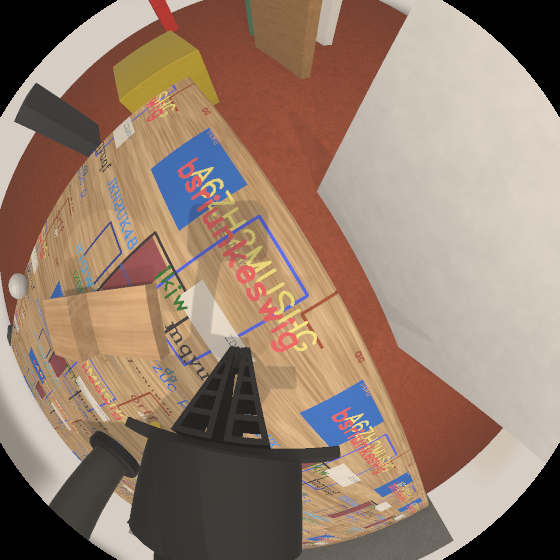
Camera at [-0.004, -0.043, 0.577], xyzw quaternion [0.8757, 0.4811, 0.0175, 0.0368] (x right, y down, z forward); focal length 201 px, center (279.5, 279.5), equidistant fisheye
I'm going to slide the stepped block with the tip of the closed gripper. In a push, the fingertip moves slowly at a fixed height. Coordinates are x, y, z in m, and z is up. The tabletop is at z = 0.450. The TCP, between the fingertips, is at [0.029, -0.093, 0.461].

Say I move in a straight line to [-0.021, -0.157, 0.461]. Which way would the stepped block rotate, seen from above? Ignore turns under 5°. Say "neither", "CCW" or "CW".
neither

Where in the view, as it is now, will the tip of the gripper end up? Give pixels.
[137, 329]
